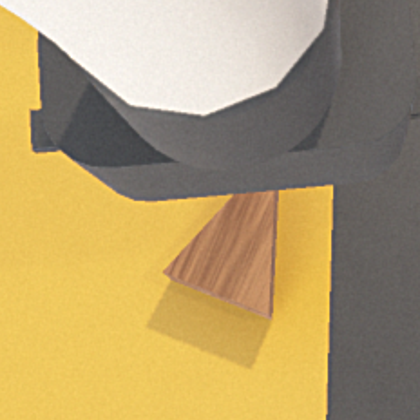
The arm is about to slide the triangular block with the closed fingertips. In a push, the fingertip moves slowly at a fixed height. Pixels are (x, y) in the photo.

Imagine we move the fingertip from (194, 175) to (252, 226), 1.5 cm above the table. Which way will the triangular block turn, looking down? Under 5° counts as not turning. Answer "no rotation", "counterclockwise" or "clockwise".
clockwise
